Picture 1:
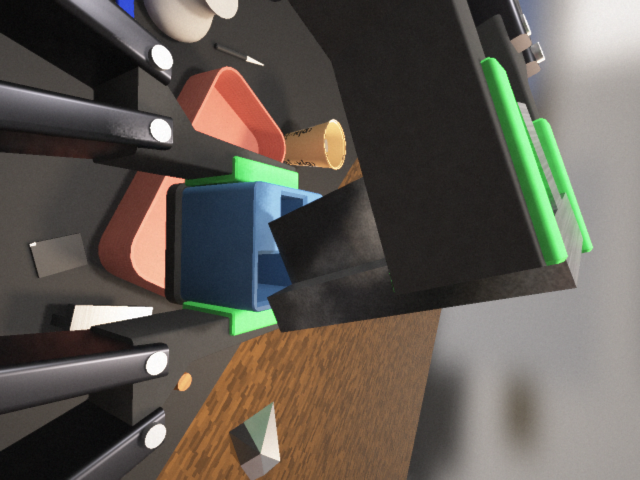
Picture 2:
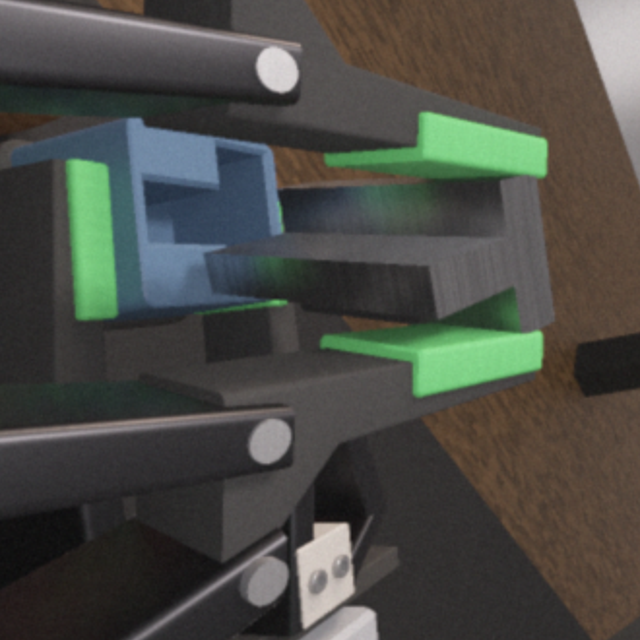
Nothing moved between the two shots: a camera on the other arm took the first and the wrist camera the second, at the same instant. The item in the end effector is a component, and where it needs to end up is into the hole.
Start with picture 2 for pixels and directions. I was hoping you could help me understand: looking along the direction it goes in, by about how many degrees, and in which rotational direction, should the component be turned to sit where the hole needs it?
14.2° clockwise
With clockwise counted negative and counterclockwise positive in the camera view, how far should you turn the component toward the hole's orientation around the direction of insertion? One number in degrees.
-14.2°
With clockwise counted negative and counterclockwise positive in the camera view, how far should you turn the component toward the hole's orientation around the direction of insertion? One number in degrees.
-14.2°
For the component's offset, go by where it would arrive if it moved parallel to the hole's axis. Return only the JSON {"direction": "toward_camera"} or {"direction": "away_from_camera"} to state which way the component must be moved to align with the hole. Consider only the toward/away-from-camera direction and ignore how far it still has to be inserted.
{"direction": "toward_camera"}
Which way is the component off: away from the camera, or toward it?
away
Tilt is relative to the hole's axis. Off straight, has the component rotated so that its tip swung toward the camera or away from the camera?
Away from the camera
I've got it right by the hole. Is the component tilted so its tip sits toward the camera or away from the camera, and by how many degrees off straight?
Tip away from the camera, 18.4°
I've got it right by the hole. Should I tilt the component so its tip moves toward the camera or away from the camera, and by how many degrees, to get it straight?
Tip toward the camera, 18.4°
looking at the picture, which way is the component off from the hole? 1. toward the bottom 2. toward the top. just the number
1
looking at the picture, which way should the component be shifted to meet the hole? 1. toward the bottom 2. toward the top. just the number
2
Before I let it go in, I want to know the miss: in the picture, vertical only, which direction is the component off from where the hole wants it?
Down
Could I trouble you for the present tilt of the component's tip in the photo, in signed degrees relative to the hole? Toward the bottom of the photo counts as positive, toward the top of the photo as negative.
-7.0°
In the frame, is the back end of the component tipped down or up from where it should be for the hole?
down
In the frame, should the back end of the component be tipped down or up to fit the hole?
up
